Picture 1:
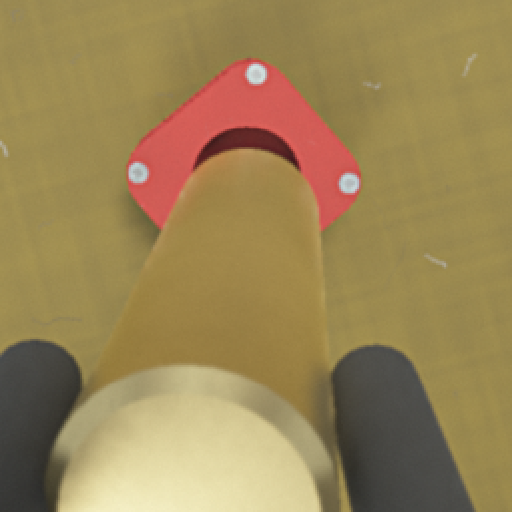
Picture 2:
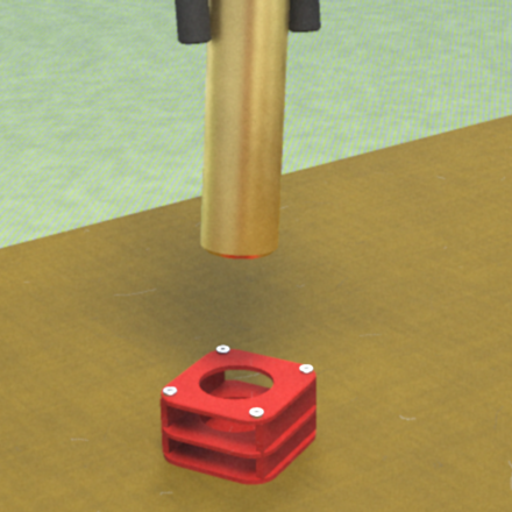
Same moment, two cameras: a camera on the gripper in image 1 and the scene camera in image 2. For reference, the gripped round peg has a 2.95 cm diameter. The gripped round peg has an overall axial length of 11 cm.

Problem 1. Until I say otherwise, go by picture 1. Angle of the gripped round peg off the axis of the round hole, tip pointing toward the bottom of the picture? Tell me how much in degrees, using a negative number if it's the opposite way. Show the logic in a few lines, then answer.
Tip at (247, 216)
50 mm back along its center line: (231, 300)
If it were straight, that would be at (259, 276)
The difference has a component of 24.7 px toward the bottom of the picture
At about 6.26 px/mm, that's 24.7 / 6.26 = 3.9 mm
Its back end leans asin(3.9 / 50) = 4° that way, so its tip points toward the top of the picture
Answer: -4

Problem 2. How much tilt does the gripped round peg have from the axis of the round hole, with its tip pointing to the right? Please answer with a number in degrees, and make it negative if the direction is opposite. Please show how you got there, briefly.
Tip at (247, 216)
50 mm back along its center line: (231, 300)
If it were straight, that would be at (259, 276)
The difference has a component of 28.7 px to the left
At about 6.34 px/mm, that's 28.7 / 6.34 = 4.5 mm
Its back end leans asin(4.5 / 50) = 5° that way, so its tip points to the right
Answer: 5

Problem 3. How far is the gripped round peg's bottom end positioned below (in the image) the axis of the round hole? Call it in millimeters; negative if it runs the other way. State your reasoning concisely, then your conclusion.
Tip at (247, 216), round hole at (246, 181)
Gap along the axis ≈ 56.5 mm
Pushed straight in, it lands at (239, 176)
Its miss has a component of 4.4 px toward the top of the picture
Scale that way ≈ 3.71 px/mm
Offset = 4.4 / 3.71 = 1.2 mm
Answer: -1.2

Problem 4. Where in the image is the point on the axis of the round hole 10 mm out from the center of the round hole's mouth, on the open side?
(248, 187)

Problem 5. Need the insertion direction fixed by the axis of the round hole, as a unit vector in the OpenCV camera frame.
[0.00, -0.05, 1.00]

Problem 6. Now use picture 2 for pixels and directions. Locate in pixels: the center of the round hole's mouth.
(236, 381)

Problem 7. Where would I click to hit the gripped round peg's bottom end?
(239, 249)

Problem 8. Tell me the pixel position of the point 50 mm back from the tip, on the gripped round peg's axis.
(244, 119)

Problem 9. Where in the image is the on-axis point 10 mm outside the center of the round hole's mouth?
(235, 359)

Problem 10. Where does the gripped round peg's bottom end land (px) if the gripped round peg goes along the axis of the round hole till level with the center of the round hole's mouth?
(241, 382)

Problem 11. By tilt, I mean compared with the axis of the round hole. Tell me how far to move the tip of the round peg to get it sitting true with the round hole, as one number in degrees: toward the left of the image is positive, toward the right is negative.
-3°

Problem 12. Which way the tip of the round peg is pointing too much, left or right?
It points too much to the left.
